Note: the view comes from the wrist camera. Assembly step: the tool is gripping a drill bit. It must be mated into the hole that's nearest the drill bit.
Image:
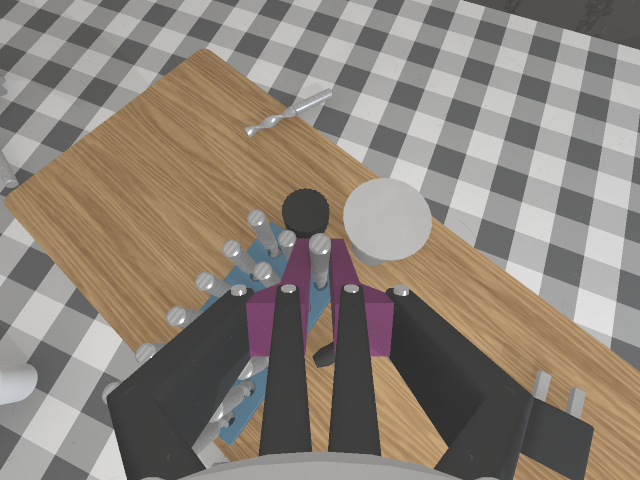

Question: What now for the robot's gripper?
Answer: It's lined up and straight, so slide it straight in.
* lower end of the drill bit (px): [320, 281]
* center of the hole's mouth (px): [320, 283]
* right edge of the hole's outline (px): [327, 283]
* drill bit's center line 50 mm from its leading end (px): [320, 263]
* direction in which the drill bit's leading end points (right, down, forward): [0.00, 0.31, 0.95]
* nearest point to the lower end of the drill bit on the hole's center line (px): [320, 281]
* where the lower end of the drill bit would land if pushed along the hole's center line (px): [320, 283]
